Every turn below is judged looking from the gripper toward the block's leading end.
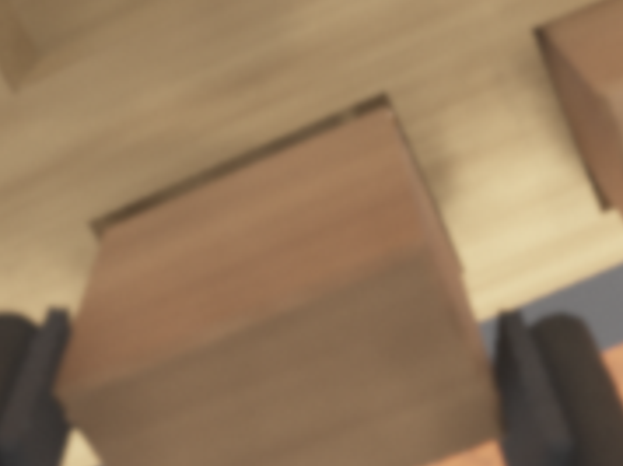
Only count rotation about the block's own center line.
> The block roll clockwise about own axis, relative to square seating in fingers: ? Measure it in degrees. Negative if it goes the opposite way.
-25
